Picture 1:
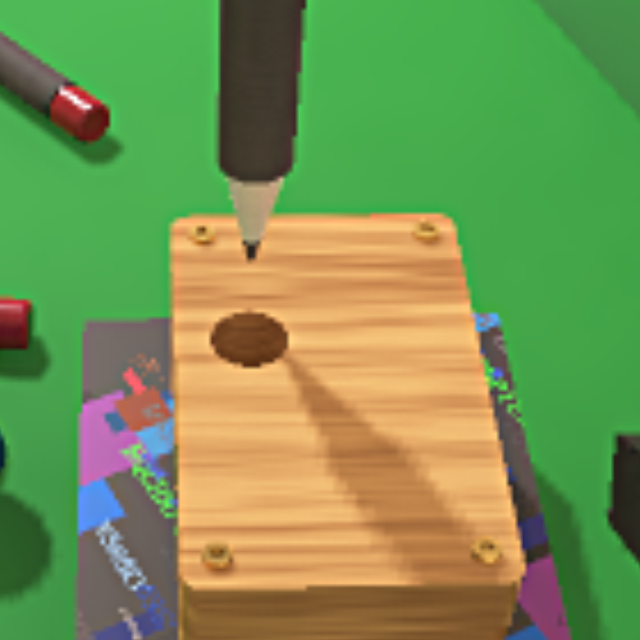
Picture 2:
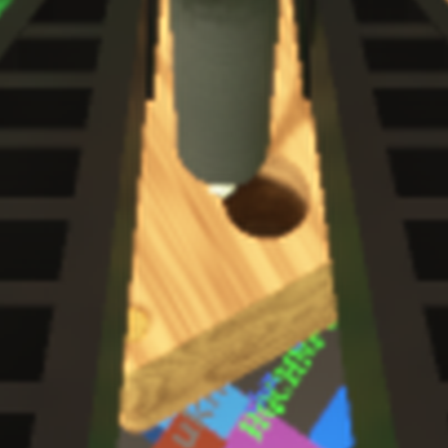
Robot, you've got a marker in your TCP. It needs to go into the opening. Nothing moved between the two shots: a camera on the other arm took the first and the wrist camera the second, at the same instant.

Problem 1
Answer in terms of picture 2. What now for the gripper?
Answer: Move the marker 6 mm to the right and 4 mm further from the camera. Then guide it straight in.
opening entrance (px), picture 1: [249, 339]
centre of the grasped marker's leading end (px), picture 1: [250, 259]
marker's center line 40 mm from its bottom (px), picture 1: [260, 58]
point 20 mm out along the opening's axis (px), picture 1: [253, 251]
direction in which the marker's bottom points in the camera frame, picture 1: [-0.01, 0.65, 0.76]
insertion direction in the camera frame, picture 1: [-0.01, 0.65, 0.76]
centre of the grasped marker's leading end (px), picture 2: [222, 194]
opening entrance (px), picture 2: [266, 196]
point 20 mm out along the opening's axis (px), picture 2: [270, 150]
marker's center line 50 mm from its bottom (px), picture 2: [224, 56]
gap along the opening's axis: 12 mm
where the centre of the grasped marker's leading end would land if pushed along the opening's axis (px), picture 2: [221, 219]
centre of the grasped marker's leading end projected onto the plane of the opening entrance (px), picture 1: [248, 308]
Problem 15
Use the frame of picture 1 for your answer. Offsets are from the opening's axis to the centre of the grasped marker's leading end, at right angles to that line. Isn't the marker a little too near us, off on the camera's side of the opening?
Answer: No
